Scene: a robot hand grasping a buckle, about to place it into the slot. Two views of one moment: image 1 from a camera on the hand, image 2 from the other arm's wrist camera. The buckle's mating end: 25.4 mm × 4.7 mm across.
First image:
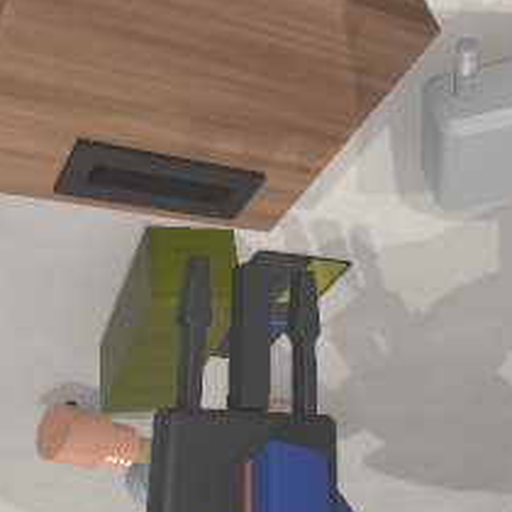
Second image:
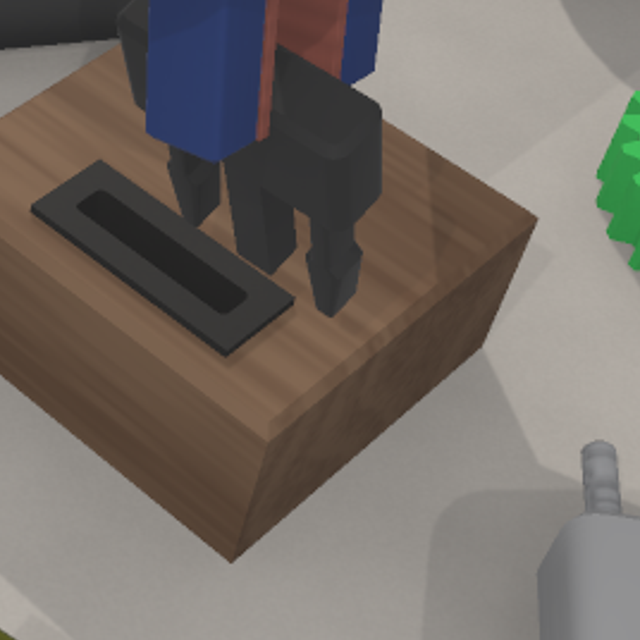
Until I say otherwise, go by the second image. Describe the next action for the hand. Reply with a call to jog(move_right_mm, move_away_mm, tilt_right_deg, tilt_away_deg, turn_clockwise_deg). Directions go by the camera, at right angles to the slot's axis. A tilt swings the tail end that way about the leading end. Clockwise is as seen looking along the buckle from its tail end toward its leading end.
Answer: jog(-12.8, 9.5, 11, 16, 1)
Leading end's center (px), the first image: (251, 265)
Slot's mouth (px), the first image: (162, 186)
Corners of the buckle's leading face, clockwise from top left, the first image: (184, 259), (195, 253), (316, 271), (301, 276)
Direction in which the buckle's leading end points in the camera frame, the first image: [0.02, -0.88, 0.47]
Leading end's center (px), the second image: (267, 253)
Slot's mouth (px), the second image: (160, 250)
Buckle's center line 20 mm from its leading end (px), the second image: (255, 159)
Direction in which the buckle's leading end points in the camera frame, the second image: [0.24, 0.41, 0.88]
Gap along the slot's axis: 12.7 mm
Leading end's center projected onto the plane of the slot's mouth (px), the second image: (248, 324)
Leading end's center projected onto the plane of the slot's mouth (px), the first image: (240, 203)
